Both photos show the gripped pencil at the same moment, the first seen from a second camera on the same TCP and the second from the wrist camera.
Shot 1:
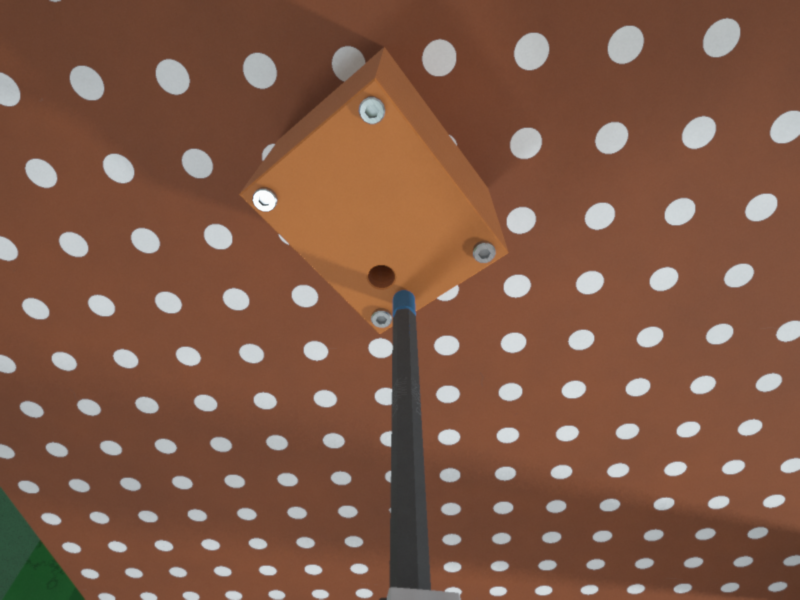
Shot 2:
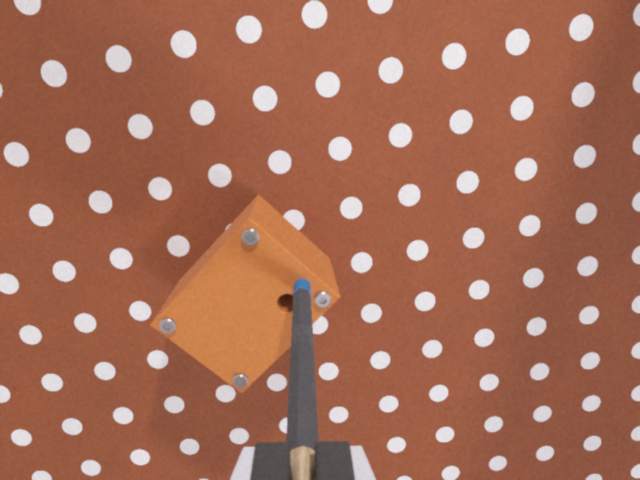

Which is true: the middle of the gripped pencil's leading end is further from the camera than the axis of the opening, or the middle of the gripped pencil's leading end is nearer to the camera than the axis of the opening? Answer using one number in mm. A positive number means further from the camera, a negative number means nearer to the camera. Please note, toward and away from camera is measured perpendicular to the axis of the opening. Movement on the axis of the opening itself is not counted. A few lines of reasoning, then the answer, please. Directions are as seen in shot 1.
Shot 1: leading end at [403, 297], opening at [381, 277]
Shot 2: leading end at [302, 285], opening at [287, 303]
Let g be the gap along the axis, d the offset away from shot 1's camera, and s the offset to the right in shot 1
s ≈ 7.5 mm
In shot 1 it looks 5.9 mm out along the axis: 0.52 g + 0.86 d - 0.04 s = 5.9
In shot 2 it looks 6.2 mm across the axis (right is positive): 0.99 d - 0.11 s = 6.2
Solving: g = 0.2 mm, d = 7.1 mm
Answer: 7.1
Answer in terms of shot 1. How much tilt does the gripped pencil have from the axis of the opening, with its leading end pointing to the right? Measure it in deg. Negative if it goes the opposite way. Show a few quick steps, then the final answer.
Leading end at [403, 297]
50 mm back along its center line: [406, 407]
If it were straight, that would be at [400, 410]
The difference has a component of 5.0 px to the right
At about 4.15 px/mm, that's 5.0 / 4.15 = 1.2 mm
Its rear end leans asin(1.2 / 50) = 1° that way, so its leading end points to the left
Answer: -1
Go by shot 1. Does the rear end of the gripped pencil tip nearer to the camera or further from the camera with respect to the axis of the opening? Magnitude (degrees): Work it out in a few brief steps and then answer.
If it were straight, the gripped pencil would be seen about 33° from end-on
It's seen about 32° from end-on
Its rear end leans 33 - 32 = 1° nearer to the camera, so its leading end points further from the camera
Answer: Nearer, 1°
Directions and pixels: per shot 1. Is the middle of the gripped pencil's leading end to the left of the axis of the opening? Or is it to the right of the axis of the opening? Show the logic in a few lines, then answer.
Leading end at [403, 297], opening at [381, 277]
Gap along the axis ≈ 0.2 mm
Pushed straight in, it lands at [403, 297]
Its miss has a component of 23.6 px to the right
Scale that way ≈ 3.15 px/mm
Offset = 23.6 / 3.15 = 7.5 mm
Answer: Right
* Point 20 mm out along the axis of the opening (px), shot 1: [377, 313]
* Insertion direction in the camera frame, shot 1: [0.02, -0.55, 0.84]
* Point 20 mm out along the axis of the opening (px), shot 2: [286, 325]
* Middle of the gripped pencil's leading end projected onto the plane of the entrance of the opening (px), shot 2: [302, 285]
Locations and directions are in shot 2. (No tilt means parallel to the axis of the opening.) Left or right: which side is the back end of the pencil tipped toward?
Left
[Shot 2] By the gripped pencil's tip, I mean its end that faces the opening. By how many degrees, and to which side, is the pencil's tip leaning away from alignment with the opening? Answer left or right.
2 degrees, right
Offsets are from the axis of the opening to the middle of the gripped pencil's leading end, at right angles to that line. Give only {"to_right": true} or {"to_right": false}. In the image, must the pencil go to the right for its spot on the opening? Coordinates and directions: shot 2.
{"to_right": false}
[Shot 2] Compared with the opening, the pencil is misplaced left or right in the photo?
Right
